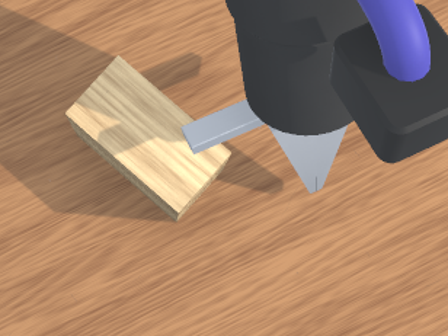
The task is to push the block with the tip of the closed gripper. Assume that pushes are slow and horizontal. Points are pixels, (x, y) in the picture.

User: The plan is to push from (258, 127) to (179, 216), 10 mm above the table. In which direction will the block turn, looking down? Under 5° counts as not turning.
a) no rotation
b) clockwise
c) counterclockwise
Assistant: b
